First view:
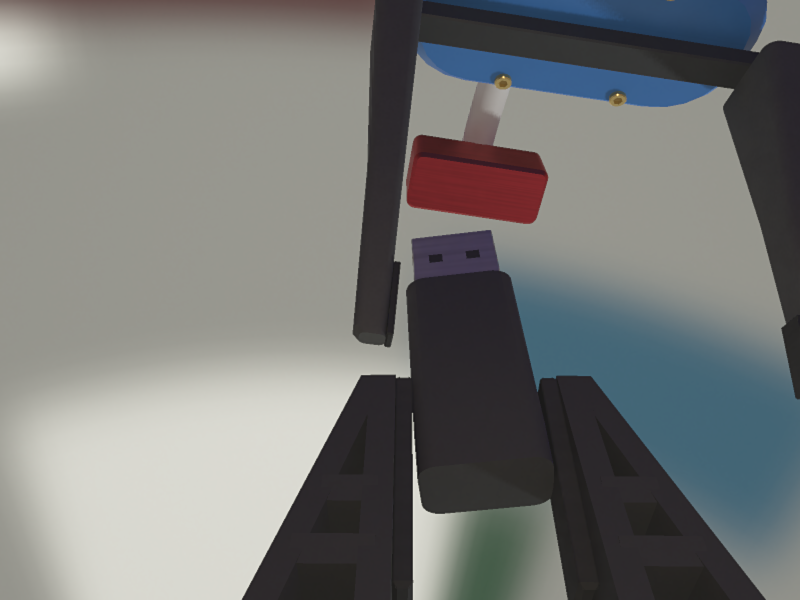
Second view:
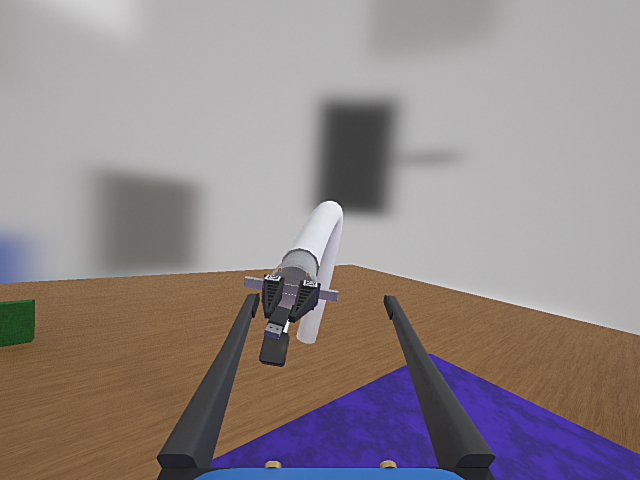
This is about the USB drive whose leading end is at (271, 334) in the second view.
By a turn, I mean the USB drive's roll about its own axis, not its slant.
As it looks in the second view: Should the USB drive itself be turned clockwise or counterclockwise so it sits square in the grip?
Counterclockwise
